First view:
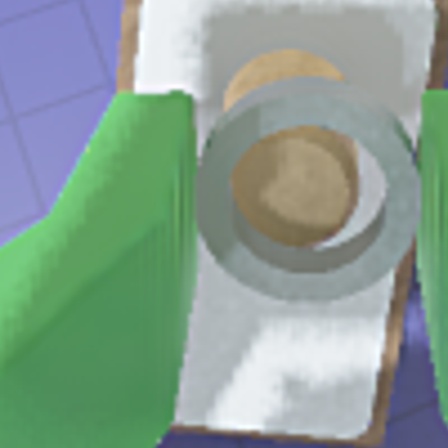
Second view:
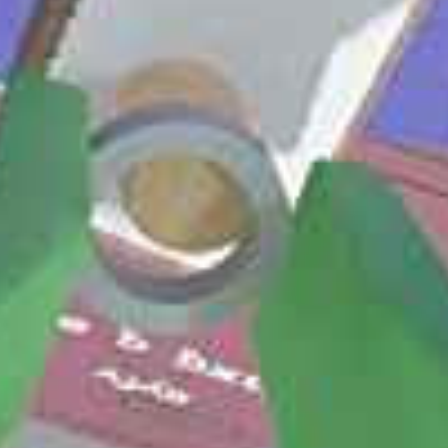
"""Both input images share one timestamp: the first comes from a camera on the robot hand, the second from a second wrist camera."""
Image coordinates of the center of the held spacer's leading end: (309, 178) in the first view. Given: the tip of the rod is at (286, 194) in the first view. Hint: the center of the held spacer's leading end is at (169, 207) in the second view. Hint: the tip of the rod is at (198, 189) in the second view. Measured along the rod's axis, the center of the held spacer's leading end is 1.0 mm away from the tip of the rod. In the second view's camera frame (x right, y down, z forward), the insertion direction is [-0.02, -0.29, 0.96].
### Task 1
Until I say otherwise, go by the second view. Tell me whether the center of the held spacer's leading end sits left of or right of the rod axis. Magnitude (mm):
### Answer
3.8 mm left

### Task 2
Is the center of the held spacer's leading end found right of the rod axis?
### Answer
no

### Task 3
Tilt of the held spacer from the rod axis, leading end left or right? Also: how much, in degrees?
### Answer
0 degrees

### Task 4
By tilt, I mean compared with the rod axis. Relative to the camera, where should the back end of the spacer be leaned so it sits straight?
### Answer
Toward the camera

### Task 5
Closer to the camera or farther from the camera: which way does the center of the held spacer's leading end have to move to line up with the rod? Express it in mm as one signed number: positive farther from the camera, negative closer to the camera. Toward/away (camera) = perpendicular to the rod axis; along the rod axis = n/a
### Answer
-0.8
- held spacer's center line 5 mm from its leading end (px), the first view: (307, 197)
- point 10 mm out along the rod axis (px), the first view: (284, 238)
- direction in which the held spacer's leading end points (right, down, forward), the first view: [0.00, -0.25, 0.97]
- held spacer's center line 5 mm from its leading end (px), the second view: (173, 227)
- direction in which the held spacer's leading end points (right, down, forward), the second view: [-0.04, -0.35, 0.94]
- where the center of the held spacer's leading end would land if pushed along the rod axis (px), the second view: (168, 203)
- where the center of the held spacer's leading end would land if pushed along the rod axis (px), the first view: (309, 174)
